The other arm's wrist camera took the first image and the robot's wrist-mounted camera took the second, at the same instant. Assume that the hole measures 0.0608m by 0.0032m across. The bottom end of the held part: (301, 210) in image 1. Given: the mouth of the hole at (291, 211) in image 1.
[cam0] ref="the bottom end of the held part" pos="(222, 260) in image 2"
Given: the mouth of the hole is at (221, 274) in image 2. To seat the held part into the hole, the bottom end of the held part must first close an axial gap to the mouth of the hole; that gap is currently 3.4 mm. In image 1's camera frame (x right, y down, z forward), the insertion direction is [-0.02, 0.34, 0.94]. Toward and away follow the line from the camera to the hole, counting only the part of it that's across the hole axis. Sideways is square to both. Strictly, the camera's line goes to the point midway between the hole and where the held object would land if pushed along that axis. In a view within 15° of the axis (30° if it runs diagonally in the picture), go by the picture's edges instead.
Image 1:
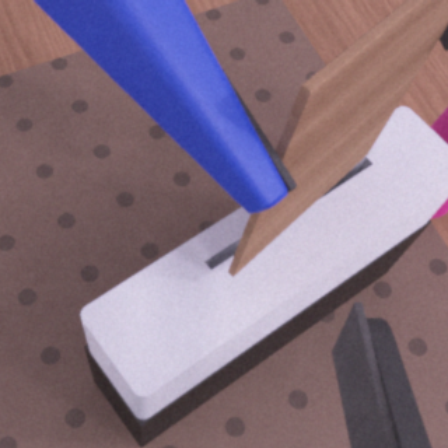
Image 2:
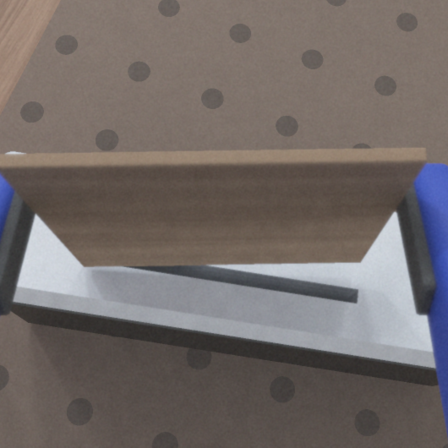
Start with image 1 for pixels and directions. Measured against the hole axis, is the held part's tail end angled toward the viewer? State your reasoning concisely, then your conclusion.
If it were straight, the held part would be seen about 35° from end-on
It's seen about 38° from end-on
Its tail end leans 38 - 35 = 3° away from the viewer, so its leading end points toward the viewer
Answer: no
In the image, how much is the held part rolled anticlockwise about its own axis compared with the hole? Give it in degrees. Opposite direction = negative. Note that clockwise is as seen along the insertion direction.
9
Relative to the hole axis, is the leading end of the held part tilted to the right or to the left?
left
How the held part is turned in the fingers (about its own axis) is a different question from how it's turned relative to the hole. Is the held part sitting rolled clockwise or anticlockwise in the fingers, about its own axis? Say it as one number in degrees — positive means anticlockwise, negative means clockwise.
1
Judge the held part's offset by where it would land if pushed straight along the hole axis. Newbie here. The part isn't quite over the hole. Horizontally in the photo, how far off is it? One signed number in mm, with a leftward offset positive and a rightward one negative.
-2.3 mm
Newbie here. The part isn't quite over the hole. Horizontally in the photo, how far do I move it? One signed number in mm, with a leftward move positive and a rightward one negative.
+2.3 mm
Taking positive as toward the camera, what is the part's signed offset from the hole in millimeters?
+1.0 mm
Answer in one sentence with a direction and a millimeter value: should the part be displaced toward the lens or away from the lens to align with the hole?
It should be displaced 1.0 mm away from the lens.
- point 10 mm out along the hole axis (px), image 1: (300, 191)
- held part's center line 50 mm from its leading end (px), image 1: (375, 70)
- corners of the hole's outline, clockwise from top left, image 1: (204, 261), (366, 156), (373, 163), (211, 270)
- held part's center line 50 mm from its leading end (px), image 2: (214, 190)
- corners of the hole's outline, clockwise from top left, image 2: (85, 246), (358, 289), (357, 303), (82, 260)
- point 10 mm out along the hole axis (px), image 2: (222, 265)
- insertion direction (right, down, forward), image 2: [-0.06, 0.34, 0.94]
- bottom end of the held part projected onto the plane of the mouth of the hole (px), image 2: (221, 263)
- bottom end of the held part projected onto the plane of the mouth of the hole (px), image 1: (298, 216)
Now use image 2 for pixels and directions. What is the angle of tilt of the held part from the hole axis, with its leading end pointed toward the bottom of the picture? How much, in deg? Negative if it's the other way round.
1
